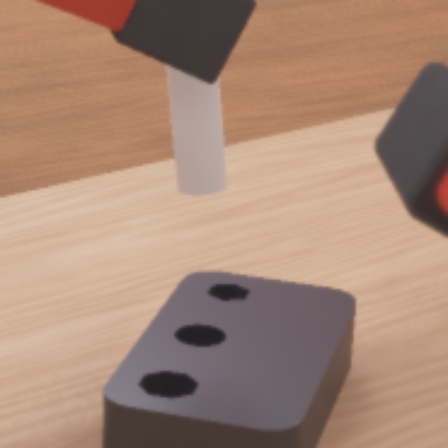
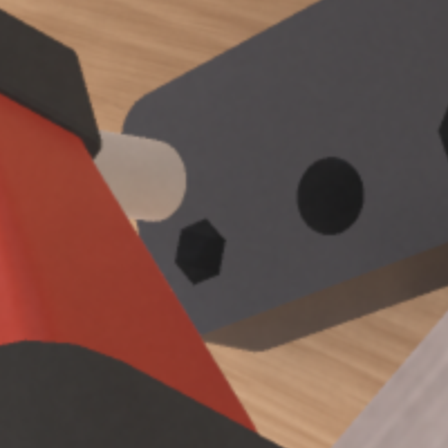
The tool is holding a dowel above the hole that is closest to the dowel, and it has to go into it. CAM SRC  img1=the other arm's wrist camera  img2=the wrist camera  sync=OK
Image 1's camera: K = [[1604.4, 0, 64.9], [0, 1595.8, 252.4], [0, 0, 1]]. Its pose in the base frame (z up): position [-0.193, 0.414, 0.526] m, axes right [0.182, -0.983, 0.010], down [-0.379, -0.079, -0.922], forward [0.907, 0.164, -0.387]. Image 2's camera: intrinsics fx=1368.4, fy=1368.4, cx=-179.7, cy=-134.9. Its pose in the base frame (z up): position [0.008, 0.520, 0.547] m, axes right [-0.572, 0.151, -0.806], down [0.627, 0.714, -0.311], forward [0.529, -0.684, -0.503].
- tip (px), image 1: [202, 186]
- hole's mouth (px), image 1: [200, 335]
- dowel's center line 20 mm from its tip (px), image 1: [193, 88]
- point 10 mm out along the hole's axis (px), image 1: [202, 289]
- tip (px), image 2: [153, 180]
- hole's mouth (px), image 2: [329, 195]
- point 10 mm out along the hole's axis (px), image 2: [281, 181]
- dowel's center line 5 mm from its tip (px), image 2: [127, 176]
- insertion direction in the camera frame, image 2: [0.81, 0.31, 0.50]
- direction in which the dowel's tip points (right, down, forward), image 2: [0.77, 0.23, 0.59]
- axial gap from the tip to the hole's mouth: 30 mm
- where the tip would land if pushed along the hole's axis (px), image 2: [305, 223]
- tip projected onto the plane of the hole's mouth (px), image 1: [196, 324]
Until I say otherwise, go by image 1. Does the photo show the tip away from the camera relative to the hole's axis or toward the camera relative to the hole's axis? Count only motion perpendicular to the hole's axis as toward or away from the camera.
away
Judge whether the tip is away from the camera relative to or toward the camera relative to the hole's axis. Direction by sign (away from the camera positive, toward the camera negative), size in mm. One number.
+5
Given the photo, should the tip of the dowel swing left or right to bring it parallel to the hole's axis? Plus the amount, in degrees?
left, 7.0°
